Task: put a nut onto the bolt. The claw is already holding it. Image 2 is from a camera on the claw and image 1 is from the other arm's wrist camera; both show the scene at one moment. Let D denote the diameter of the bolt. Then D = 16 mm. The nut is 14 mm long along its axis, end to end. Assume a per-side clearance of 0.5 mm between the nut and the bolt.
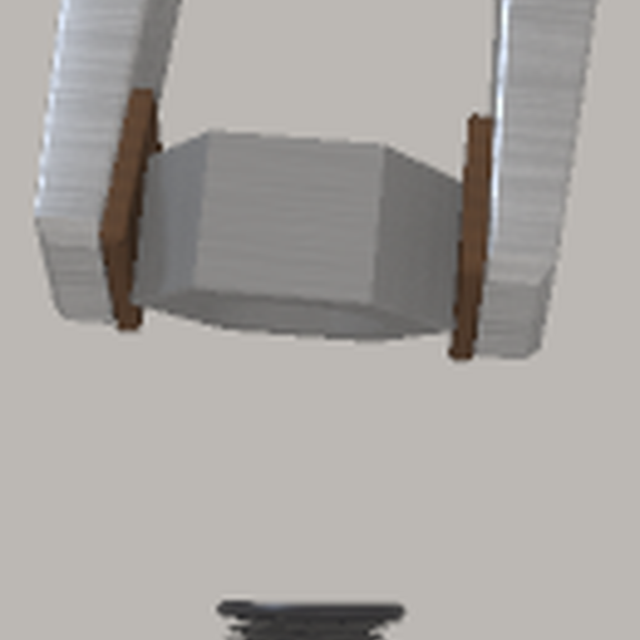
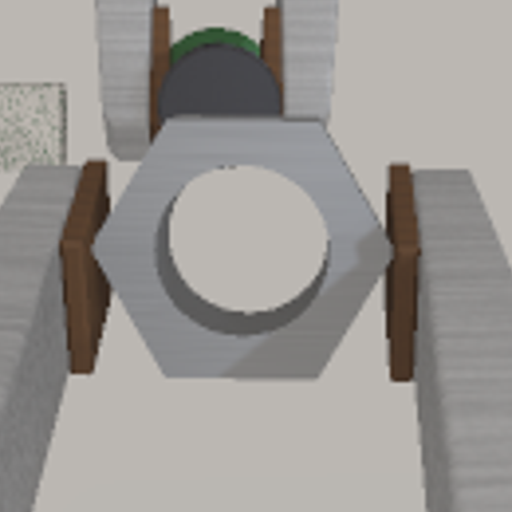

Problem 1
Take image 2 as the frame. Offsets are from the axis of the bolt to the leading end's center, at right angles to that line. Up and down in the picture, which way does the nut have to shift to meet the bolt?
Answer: Up
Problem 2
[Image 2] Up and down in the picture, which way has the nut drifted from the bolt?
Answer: Down
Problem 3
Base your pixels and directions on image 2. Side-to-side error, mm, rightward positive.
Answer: 3 mm
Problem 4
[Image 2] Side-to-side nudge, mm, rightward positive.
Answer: -3 mm
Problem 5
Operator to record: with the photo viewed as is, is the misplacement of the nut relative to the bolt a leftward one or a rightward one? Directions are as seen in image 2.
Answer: Rightward
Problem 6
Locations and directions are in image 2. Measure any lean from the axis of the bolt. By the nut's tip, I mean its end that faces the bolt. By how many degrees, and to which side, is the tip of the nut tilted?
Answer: 5° to the right
